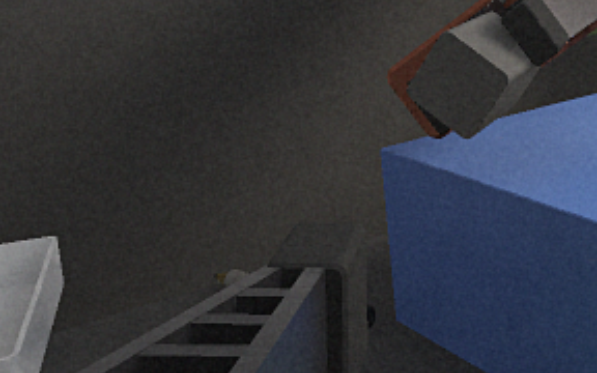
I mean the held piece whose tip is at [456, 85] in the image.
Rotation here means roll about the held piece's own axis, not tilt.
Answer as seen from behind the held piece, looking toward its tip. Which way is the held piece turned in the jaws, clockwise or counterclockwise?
Clockwise
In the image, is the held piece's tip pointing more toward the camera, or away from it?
Toward
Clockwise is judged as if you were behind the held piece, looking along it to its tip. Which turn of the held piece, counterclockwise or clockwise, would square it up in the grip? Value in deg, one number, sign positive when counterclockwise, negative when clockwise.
19
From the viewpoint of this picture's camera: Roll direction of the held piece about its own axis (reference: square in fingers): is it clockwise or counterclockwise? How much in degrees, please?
Counterclockwise, 19 deg
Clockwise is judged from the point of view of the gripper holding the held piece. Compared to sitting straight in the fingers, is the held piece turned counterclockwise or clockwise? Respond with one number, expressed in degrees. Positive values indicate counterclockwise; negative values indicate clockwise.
-19
